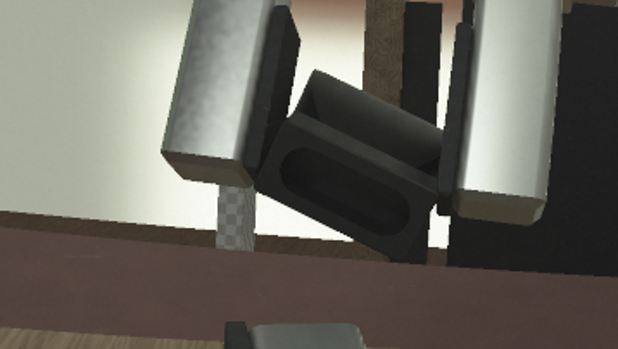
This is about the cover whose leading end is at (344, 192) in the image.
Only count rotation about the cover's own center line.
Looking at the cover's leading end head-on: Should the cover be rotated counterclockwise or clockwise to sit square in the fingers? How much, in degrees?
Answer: 19.9° counterclockwise
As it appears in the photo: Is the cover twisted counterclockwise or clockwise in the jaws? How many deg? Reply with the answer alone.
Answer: 19.9° clockwise
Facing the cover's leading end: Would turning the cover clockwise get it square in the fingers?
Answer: No
